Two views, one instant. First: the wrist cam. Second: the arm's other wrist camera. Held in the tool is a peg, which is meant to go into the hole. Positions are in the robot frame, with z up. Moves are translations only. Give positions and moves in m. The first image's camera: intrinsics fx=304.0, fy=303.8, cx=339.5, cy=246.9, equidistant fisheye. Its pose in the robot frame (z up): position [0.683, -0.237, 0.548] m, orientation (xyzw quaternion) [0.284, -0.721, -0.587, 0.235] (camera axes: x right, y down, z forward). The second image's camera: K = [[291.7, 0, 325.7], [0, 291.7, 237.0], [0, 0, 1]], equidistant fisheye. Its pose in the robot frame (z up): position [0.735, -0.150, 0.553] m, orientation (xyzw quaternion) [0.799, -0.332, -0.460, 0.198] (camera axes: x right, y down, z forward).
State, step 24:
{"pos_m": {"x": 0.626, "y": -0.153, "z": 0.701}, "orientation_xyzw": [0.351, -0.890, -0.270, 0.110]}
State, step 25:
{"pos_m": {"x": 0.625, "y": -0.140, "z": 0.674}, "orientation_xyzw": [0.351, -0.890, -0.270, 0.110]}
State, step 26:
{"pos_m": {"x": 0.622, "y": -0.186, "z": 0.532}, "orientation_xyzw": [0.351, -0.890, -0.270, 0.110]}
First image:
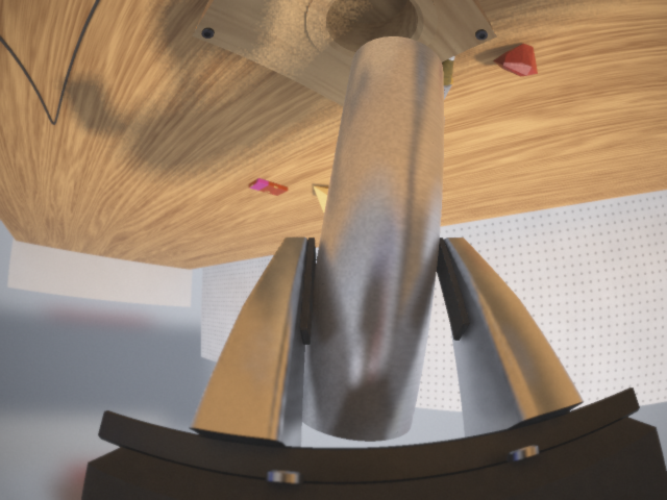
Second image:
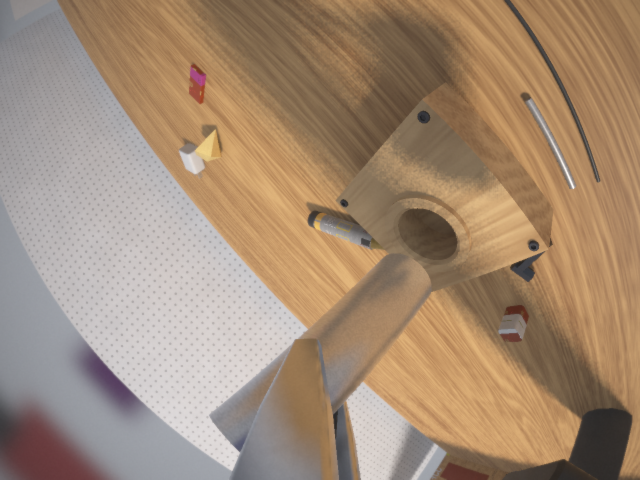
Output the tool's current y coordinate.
-0.186 m
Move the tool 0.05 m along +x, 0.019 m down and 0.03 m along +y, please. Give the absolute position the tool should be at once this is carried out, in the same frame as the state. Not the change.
{"x": 0.672, "y": -0.156, "z": 0.513}
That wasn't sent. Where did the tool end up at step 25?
{"x": 0.625, "y": -0.140, "z": 0.674}
